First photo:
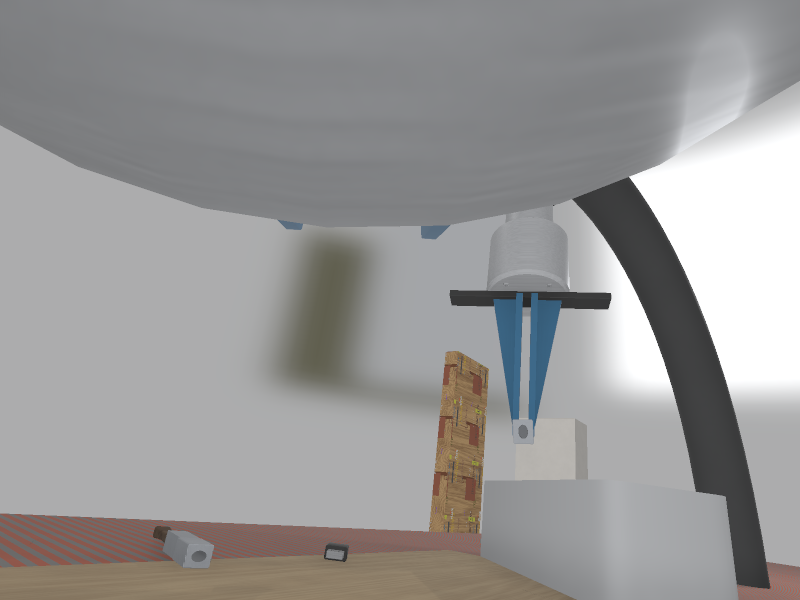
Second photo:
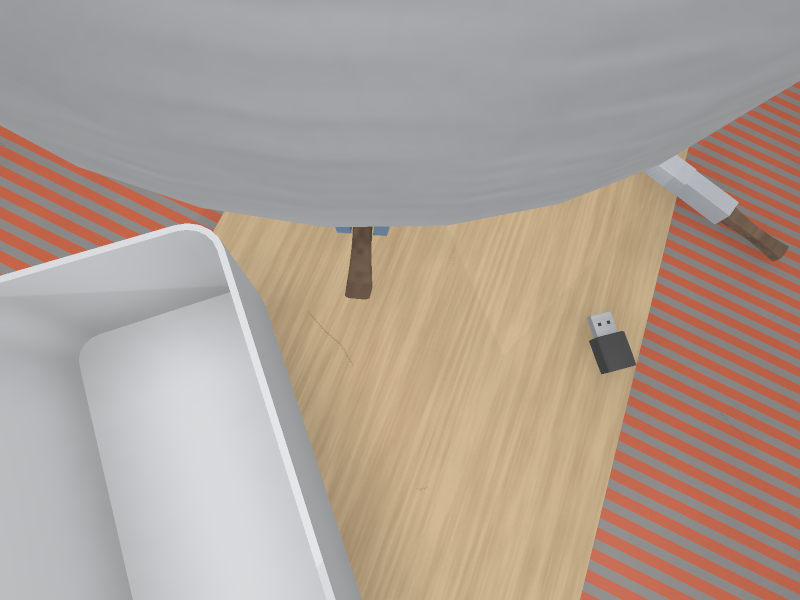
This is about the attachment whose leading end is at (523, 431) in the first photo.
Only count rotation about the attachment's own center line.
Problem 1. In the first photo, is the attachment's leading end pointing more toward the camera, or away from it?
Toward
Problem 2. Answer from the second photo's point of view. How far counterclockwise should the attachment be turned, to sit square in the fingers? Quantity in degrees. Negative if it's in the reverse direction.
4
